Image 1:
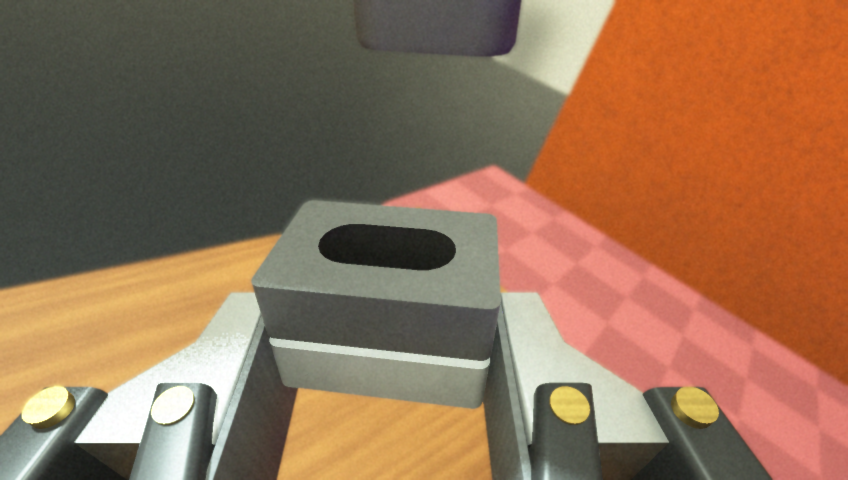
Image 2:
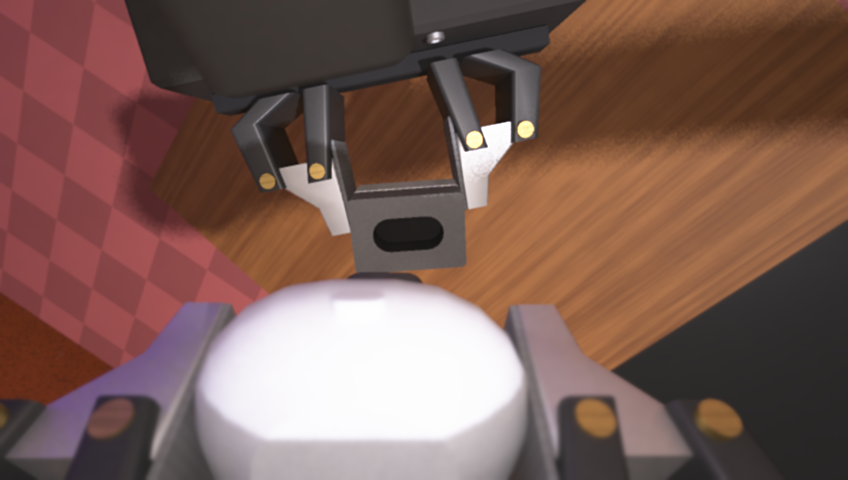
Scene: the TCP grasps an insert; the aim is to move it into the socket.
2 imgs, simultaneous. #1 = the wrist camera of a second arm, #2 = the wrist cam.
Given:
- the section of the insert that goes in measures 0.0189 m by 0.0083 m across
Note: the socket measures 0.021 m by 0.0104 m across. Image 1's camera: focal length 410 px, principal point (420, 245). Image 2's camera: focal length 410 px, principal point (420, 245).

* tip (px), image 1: (434, 47)
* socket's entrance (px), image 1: (387, 245)
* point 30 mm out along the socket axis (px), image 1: (377, 22)
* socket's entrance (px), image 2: (408, 234)
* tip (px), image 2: (383, 287)
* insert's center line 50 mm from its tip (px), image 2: (357, 467)
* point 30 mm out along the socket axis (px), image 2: (407, 275)
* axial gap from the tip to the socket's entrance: 27.0 mm
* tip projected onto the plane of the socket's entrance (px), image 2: (389, 248)
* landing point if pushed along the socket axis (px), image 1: (428, 233)
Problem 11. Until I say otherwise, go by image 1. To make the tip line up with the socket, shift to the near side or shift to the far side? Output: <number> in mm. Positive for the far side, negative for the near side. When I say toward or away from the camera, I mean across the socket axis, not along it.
-3.0
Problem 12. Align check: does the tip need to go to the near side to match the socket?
yes
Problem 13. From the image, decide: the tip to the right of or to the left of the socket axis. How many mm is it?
right, 6.4 mm
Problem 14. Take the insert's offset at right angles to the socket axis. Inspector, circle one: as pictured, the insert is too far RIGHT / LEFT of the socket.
Right
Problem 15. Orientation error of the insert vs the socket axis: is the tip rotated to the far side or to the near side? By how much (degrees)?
0.0°
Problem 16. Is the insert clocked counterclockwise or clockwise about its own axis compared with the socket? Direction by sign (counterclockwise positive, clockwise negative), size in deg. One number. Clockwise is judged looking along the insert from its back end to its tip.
-5.0
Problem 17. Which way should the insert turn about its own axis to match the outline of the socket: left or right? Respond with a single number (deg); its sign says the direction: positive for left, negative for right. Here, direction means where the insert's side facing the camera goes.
-5.0
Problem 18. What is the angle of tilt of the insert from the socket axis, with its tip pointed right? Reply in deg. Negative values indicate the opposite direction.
0.0
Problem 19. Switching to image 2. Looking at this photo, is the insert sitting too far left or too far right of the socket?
It's sitting too far left.
